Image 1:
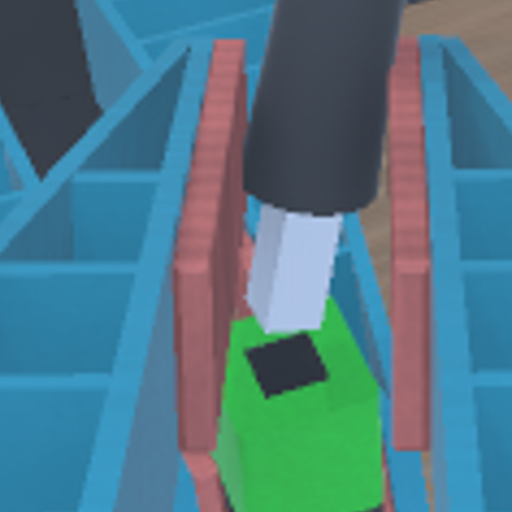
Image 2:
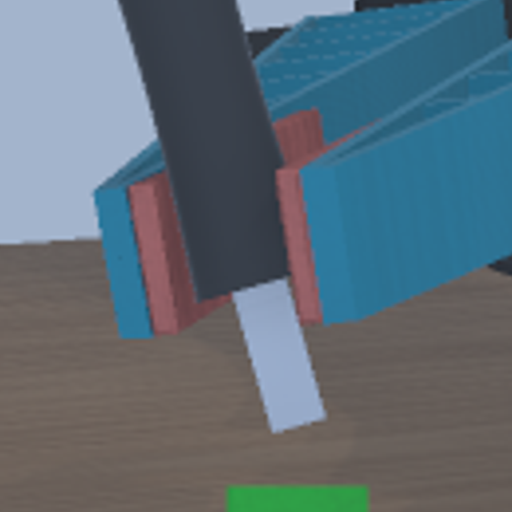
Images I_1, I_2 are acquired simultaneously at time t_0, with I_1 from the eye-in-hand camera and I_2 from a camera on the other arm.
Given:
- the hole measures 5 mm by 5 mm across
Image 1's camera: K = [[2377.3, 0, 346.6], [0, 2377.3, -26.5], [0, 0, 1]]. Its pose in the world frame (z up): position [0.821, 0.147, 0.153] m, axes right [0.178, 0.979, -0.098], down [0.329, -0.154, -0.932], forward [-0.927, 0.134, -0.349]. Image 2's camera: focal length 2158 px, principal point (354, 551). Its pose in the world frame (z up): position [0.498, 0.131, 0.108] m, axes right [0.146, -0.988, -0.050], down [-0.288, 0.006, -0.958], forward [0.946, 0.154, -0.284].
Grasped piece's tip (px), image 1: (282, 315)
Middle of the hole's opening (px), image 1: (286, 364)
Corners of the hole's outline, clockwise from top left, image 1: (244, 350), (306, 331), (329, 378), (265, 397)
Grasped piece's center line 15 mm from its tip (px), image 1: (315, 138)
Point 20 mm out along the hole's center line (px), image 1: (271, 172)
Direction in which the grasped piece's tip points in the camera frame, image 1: [-0.17, 0.90, 0.41]
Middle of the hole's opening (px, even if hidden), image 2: (299, 490)
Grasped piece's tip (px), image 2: (299, 423)
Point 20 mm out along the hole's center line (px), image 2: (299, 244)
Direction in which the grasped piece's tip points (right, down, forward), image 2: [0.27, 0.95, 0.13]
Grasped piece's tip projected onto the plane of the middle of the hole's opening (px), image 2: (299, 490)
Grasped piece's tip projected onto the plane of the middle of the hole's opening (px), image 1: (286, 364)

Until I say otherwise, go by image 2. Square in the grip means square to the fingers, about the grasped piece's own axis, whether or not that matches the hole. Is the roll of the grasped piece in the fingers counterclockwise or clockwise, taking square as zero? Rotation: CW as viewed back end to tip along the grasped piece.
Counterclockwise

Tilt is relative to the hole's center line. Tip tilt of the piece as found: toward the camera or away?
As found, the tip is tilted 9° away from the camera.

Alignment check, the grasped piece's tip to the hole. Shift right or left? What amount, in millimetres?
0 mm

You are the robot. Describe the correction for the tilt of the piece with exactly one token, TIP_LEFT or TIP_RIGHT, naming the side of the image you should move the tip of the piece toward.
TIP_LEFT

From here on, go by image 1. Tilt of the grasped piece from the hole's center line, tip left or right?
Left

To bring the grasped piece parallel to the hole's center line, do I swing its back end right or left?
Left
